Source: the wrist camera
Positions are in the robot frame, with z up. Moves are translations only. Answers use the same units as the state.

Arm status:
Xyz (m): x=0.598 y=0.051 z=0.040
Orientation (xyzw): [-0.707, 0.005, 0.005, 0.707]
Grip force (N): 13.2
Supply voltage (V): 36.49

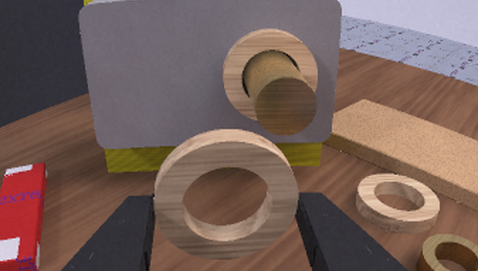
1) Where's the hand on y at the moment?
0.051
